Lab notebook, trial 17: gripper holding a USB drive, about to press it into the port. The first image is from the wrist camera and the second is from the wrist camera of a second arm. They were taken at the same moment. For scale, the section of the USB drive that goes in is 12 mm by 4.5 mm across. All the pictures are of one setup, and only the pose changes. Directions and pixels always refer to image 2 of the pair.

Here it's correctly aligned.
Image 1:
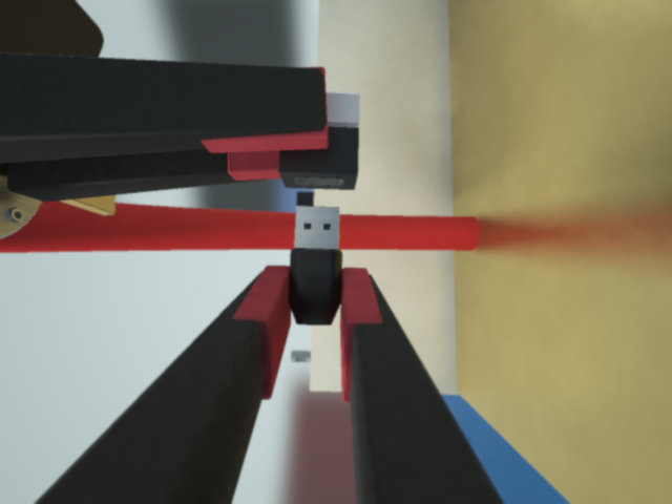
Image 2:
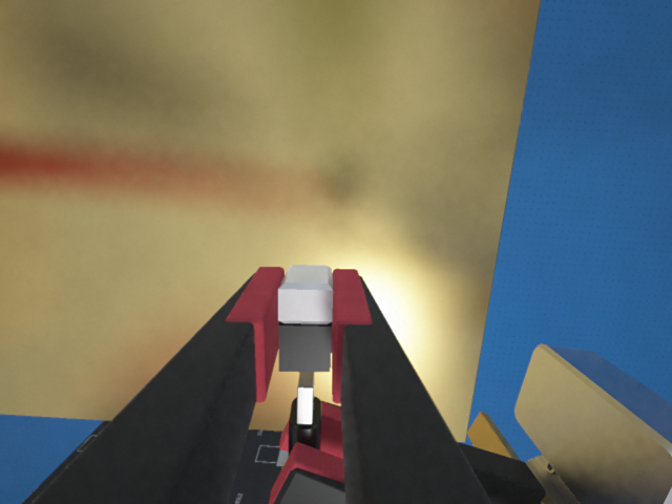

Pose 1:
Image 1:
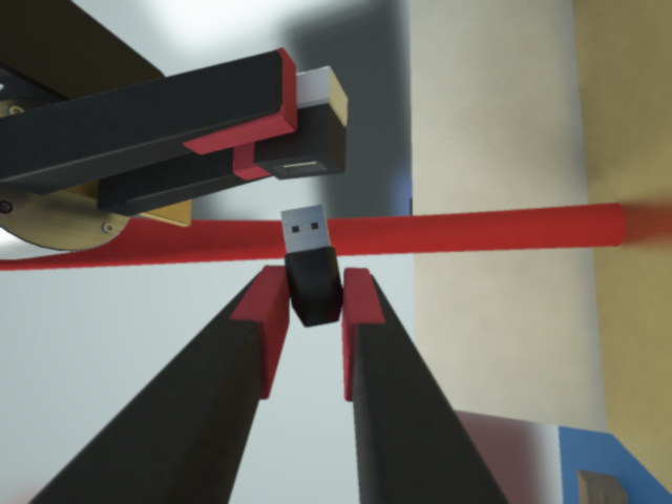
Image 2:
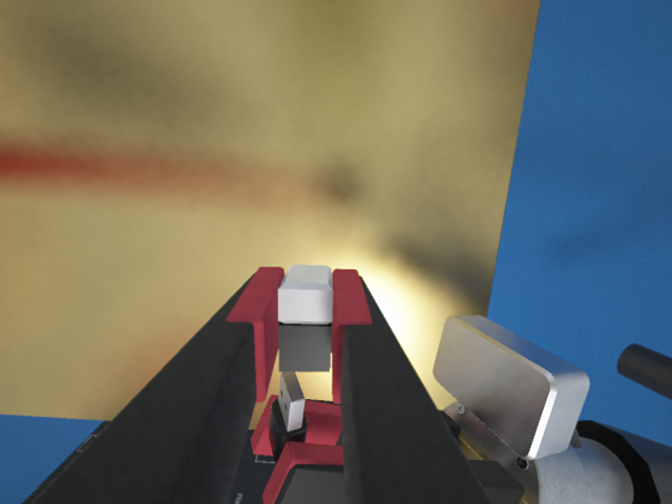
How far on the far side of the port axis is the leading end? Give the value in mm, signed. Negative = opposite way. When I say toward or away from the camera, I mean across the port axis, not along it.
-1

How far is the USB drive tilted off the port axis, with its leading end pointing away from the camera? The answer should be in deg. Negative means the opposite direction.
-11

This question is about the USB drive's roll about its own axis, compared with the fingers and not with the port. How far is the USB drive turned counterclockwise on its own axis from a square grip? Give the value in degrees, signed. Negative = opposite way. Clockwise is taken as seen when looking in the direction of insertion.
0

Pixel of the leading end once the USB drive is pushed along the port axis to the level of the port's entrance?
[292, 352]

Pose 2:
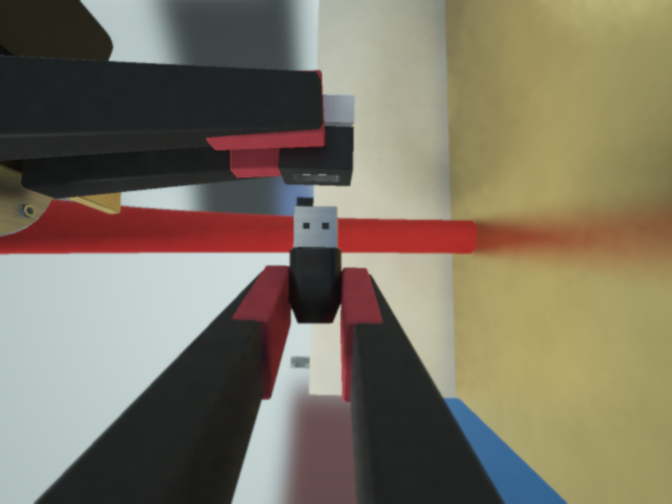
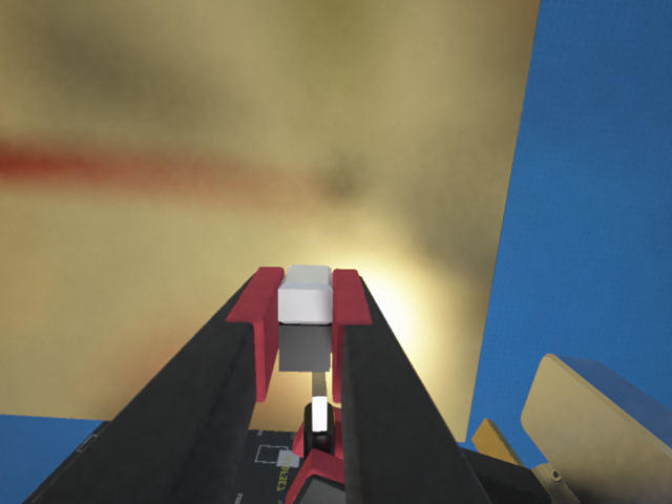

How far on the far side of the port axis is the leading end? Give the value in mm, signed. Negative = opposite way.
0

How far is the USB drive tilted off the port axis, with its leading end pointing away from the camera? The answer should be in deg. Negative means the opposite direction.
-2

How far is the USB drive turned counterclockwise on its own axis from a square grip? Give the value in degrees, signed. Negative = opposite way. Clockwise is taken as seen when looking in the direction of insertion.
-3

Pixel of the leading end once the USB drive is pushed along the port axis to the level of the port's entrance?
[319, 351]

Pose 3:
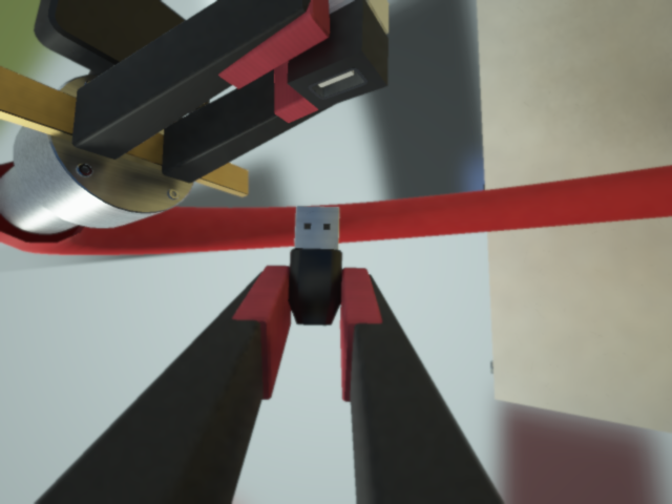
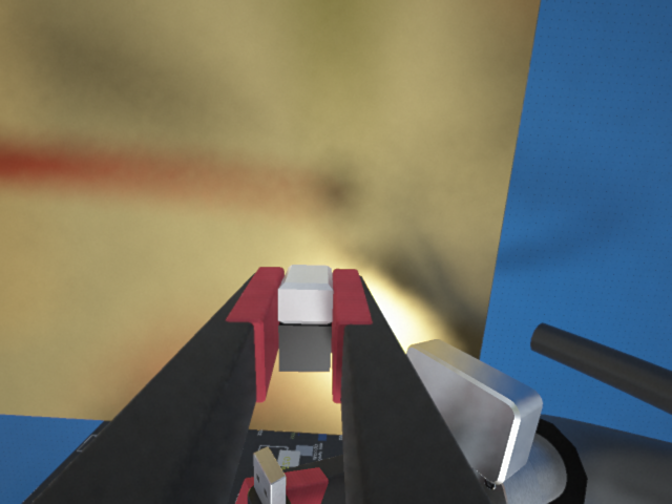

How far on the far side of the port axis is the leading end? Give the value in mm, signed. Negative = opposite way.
-10

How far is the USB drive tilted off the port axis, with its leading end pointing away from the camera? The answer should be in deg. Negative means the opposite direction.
0

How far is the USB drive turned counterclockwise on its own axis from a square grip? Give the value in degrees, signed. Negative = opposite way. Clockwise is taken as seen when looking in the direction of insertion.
0

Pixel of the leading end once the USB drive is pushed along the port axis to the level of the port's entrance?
[268, 373]

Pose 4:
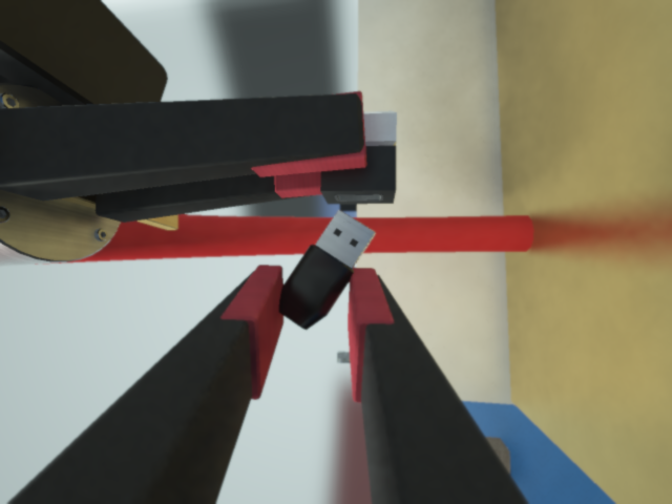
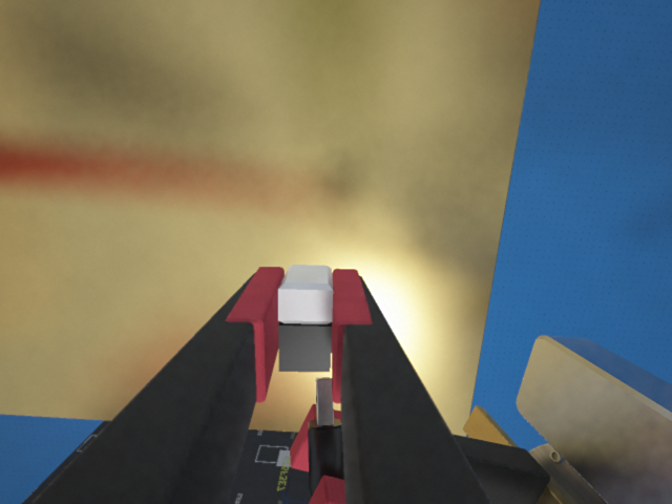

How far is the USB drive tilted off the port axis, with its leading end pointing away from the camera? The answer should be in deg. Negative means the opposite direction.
32

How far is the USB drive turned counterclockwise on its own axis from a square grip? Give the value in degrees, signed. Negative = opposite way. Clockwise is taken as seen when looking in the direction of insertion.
5

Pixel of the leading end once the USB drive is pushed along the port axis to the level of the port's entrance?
[324, 351]

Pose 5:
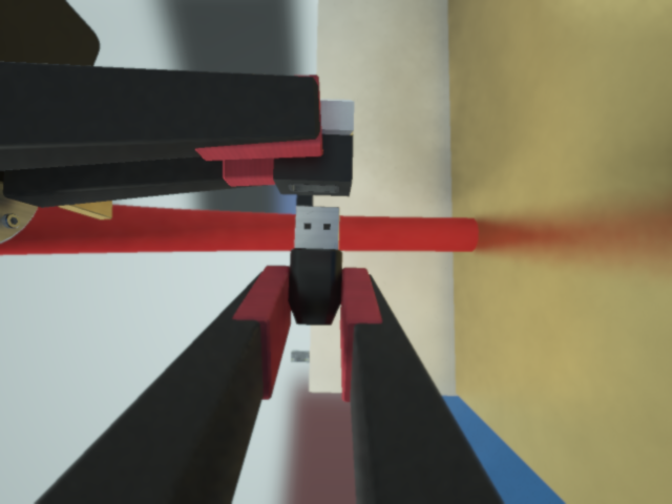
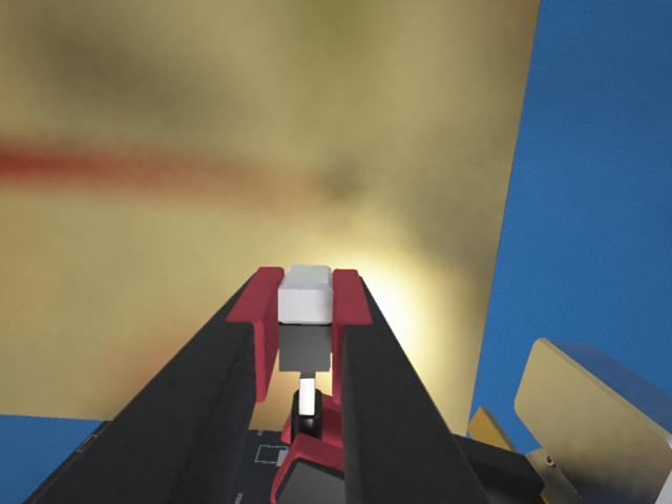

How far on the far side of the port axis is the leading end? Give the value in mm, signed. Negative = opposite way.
1

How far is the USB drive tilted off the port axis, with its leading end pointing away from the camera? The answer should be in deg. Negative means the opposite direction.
0

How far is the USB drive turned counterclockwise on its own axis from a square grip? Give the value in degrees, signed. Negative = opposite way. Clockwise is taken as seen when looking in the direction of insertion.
0

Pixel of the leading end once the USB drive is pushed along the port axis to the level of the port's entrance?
[308, 348]
